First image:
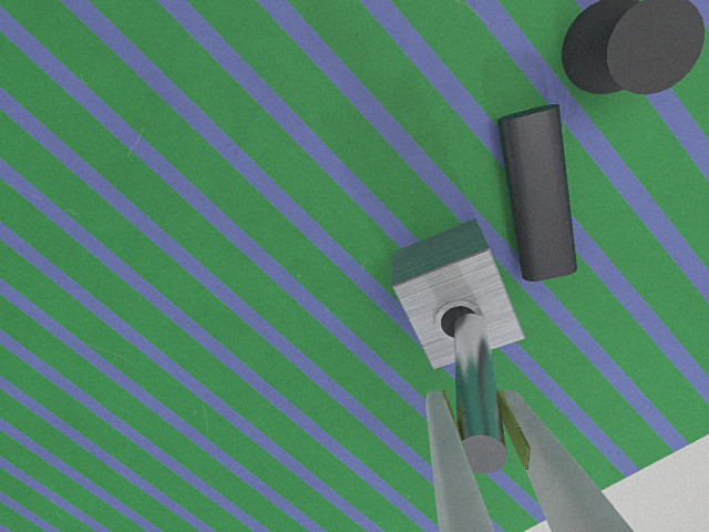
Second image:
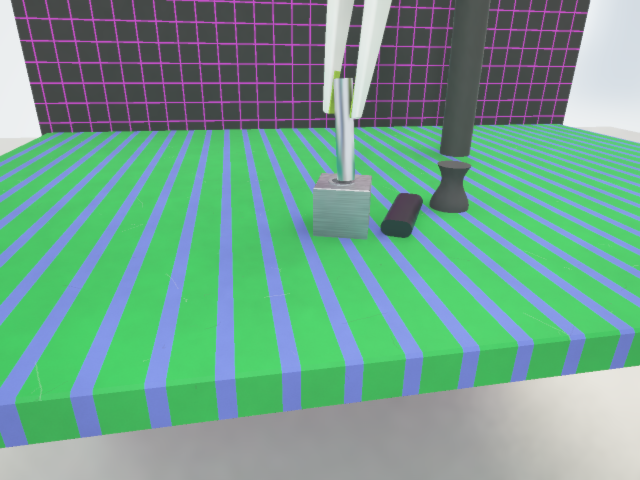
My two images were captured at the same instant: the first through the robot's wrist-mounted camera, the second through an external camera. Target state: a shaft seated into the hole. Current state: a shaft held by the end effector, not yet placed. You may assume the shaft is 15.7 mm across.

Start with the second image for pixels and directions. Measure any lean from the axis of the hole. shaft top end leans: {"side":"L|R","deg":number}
{"side":"L","deg":4}
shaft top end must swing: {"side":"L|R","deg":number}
{"side":"R","deg":4}
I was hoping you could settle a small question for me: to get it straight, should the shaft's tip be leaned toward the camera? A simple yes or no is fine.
No
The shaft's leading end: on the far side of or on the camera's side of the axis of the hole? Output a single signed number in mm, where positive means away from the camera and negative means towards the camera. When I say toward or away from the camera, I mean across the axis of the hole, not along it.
-3.9
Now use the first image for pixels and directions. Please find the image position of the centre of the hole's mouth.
(459, 322)
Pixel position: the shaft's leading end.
(470, 328)
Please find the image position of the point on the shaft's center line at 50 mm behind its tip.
(476, 392)
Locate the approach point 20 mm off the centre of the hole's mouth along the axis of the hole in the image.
(464, 345)
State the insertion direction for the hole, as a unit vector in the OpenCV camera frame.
[0.08, -0.40, 0.91]
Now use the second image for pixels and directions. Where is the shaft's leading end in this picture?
(346, 179)
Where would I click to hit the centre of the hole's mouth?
(341, 180)
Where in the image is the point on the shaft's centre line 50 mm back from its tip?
(344, 120)
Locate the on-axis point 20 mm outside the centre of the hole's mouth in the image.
(342, 158)
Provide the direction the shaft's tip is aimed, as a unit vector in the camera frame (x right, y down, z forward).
[0.05, 0.94, 0.33]
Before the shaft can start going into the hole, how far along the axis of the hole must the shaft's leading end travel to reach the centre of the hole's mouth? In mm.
2.6 mm
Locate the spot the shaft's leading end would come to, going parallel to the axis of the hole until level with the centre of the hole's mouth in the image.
(346, 181)
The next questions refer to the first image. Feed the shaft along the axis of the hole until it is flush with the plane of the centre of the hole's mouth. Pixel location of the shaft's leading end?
(470, 325)
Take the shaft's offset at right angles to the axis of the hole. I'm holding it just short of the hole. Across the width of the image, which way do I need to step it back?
To the left.
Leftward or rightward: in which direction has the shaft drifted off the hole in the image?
Rightward
